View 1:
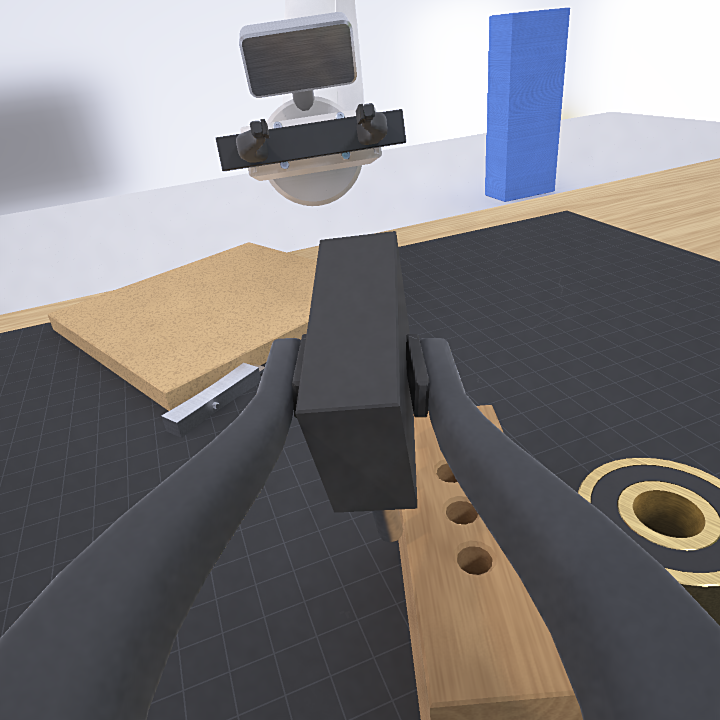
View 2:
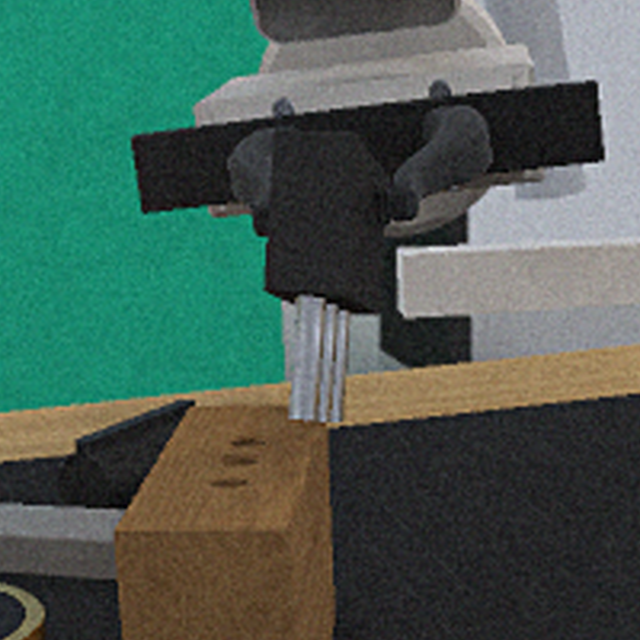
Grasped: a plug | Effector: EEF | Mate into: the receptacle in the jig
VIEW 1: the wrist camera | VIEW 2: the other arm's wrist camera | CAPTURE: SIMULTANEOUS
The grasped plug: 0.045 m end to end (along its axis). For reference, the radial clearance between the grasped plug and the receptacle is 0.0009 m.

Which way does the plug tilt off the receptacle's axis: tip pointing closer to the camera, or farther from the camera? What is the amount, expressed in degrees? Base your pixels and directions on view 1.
farther, 16 degrees
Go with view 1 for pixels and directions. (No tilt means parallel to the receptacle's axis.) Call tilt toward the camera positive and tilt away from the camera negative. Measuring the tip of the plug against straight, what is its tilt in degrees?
-16°
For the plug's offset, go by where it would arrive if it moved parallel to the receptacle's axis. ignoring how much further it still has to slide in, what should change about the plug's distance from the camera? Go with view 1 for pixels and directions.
make it closer
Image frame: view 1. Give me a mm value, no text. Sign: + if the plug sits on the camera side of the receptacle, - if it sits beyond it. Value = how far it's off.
-2.3
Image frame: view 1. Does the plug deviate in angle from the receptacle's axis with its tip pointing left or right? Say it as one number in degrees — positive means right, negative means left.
+3
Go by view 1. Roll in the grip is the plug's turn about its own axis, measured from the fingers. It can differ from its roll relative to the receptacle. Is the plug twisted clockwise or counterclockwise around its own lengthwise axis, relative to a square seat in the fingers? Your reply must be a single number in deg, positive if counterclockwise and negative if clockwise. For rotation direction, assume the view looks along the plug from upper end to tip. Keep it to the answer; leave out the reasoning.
-2
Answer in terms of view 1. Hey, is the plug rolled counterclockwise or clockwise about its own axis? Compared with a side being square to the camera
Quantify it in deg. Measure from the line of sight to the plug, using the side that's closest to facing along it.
clockwise, 11 degrees
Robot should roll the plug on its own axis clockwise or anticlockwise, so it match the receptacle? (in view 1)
anticlockwise
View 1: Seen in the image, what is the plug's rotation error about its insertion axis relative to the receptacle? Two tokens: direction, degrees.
clockwise 6
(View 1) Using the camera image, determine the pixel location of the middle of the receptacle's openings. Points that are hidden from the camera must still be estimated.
(461, 509)
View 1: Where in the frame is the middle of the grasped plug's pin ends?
(390, 474)
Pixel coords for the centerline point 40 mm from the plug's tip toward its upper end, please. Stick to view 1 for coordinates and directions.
(358, 333)
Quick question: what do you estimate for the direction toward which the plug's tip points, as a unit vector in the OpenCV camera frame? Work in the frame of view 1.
[0.16, 0.68, 0.72]
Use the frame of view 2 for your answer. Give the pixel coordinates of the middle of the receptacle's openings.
(239, 459)
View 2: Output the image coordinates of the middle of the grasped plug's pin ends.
(316, 420)
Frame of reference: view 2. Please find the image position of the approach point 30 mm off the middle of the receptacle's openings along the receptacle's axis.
(230, 286)
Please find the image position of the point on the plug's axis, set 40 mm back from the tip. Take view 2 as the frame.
(333, 182)
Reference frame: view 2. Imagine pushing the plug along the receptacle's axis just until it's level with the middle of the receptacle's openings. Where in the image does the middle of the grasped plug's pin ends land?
(318, 464)
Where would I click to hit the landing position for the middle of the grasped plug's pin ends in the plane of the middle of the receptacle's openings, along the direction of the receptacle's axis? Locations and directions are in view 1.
(392, 502)
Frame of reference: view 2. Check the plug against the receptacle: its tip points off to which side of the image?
Left
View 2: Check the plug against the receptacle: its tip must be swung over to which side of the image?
Right
